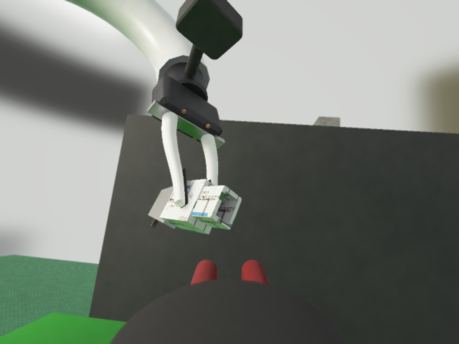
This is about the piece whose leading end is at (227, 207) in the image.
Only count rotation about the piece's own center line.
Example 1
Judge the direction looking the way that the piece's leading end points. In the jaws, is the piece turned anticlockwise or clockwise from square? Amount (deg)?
Anticlockwise, 13°
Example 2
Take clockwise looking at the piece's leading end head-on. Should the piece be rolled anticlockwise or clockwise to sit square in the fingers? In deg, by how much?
Anticlockwise, 13°
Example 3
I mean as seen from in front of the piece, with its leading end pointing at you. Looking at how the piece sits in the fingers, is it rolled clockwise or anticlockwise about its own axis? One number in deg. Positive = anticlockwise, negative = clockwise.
-13
